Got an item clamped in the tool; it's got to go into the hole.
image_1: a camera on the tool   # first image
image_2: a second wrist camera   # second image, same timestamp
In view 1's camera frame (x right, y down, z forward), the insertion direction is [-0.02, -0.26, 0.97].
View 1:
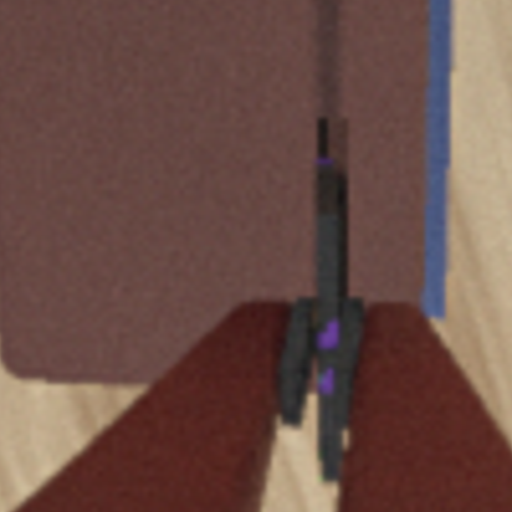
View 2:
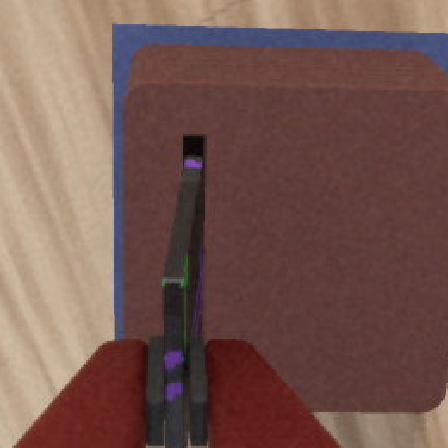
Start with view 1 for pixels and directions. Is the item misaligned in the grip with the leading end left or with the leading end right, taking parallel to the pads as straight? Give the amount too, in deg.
left, 5°
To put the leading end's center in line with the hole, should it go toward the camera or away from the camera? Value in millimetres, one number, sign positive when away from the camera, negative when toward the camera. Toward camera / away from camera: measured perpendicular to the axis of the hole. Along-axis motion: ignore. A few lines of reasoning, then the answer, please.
View 1: leading end at (325, 275), hole at (332, 230)
View 2: leading end at (194, 243), hole at (192, 226)
Let g be the gap along the axis, d the offset away from view 1's camera, and s the offset to the right in view 1
s ≈ 0.2 mm
In view 1 it looks 4.7 mm out along the axis: 0.33 g + 0.94 d = 4.7
In view 2 it looks 2.2 mm out along the axis: 0.3 g - 0.92 d - 0.24 s = 2.2
Solving: g = 11.0 mm, d = 1.1 mm
Answer: -1.1
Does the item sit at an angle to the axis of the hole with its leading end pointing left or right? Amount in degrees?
left, 3°
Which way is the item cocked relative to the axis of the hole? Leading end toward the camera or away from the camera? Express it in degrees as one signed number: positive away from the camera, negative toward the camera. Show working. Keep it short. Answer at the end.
If it were straight, the item would be seen about 21° from end-on
It's seen about 12° from end-on
Its tail end leans 21 - 12 = 9° toward the camera, so its leading end points away from the camera
Answer: 9
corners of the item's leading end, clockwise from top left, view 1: (313, 159), (334, 159), (336, 388), (316, 388)
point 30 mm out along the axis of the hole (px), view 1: (310, 334)
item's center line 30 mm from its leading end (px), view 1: (328, 345)
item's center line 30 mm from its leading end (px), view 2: (175, 369)
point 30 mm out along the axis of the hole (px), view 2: (196, 306)
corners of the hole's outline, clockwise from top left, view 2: (182, 135), (206, 135), (202, 312), (179, 312)
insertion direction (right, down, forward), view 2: [-0.04, -0.43, 0.90]
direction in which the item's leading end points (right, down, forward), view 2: [0.04, -0.55, 0.83]
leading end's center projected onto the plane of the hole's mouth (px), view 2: (193, 218)
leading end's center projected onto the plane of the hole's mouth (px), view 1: (332, 240)
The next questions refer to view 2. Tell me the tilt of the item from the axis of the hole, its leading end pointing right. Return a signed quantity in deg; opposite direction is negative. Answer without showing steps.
5
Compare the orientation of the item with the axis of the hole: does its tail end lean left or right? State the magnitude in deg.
left, 5°
